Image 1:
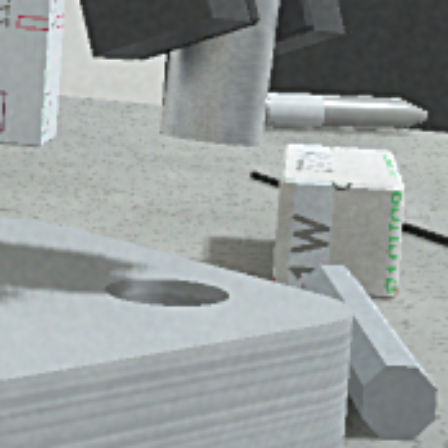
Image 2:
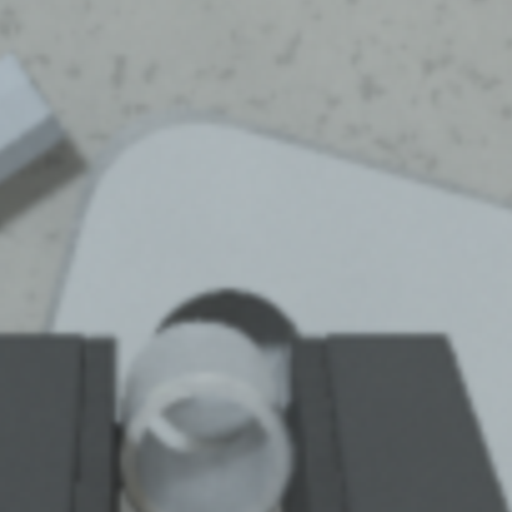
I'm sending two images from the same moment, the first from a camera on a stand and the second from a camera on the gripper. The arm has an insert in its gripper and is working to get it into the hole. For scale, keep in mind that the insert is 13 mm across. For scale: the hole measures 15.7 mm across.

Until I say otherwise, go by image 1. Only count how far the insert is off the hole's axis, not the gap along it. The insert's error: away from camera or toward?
Away from the camera.
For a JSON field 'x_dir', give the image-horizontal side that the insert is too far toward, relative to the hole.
right
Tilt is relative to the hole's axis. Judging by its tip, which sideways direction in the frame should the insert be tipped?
Right
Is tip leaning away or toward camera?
toward
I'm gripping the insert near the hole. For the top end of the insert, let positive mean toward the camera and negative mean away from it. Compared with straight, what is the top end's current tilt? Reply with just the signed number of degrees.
-3
